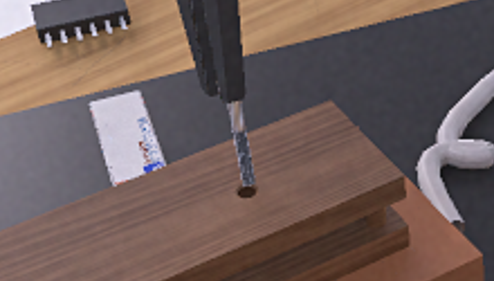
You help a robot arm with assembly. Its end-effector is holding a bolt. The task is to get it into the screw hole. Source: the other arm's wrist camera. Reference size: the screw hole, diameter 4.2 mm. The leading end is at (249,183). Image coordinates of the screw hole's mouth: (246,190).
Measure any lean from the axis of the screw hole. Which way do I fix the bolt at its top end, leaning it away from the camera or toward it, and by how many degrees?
Toward the camera, 20°
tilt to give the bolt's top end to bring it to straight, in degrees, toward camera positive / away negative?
+20°
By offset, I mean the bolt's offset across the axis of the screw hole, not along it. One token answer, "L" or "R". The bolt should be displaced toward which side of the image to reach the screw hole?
L
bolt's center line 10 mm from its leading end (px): (241,140)
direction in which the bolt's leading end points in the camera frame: [0.12, 0.92, 0.38]
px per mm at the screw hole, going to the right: 4.6
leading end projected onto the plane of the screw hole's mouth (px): (250,188)
